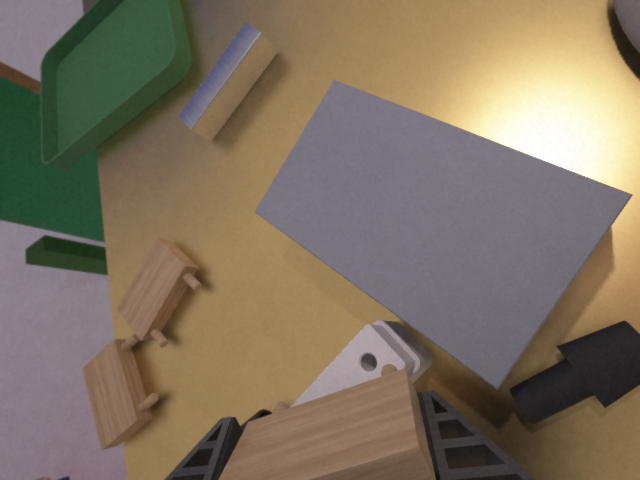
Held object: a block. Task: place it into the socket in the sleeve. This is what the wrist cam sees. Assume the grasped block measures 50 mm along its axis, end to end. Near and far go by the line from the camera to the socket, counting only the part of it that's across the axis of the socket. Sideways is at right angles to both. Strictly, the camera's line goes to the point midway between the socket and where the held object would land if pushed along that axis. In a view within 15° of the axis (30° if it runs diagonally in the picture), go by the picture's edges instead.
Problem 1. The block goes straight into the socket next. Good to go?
Not yet. Swing the block's back end 27° toward the top of the picture and 12° away from the viewer, pivoting on its leading end. Roll it 27° anticlockwise, as seen from its back end. Move the block 3.5 mm toward the bottom of the picture and 7.9 mm away from the viewer. Then guide it straight in.
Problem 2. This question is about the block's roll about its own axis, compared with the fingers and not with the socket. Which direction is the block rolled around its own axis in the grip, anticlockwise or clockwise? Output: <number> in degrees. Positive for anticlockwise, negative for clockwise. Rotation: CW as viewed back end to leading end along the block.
11
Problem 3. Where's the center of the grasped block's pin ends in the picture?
[334, 389]
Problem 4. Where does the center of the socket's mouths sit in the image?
[332, 400]
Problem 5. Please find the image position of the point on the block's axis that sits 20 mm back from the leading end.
[328, 423]
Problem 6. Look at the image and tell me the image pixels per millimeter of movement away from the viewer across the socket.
2.2
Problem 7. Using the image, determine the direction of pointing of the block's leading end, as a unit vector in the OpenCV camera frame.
[0.14, -0.15, 0.98]
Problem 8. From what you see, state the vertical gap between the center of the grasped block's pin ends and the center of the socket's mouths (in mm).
10.9 mm
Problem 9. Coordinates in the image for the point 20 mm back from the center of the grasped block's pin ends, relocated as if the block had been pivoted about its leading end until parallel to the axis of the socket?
[307, 397]
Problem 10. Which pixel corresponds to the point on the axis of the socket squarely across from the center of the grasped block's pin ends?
[319, 405]
